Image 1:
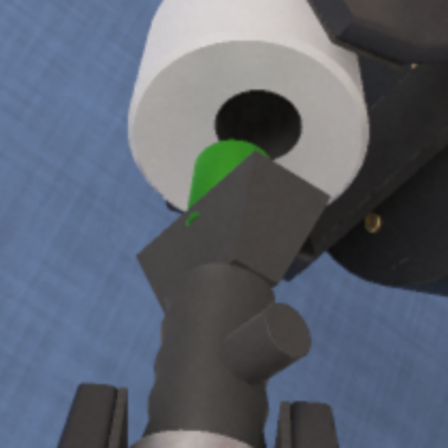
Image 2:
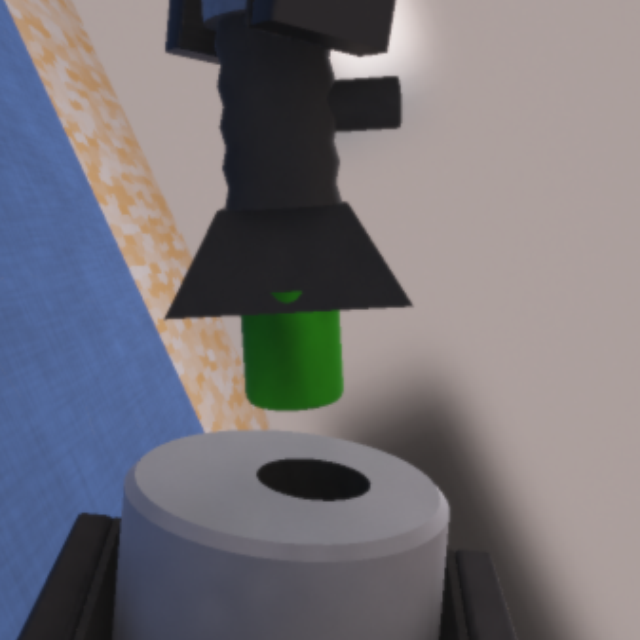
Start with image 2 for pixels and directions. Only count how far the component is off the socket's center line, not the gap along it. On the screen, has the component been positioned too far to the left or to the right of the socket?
It has been positioned too far to the left.
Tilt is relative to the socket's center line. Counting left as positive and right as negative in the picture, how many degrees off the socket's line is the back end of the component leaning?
8°
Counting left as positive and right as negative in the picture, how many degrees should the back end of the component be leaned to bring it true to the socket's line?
-8°
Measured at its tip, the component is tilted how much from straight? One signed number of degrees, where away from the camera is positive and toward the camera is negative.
+3°
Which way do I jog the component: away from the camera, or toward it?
toward
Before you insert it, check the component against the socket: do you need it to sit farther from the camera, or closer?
Closer
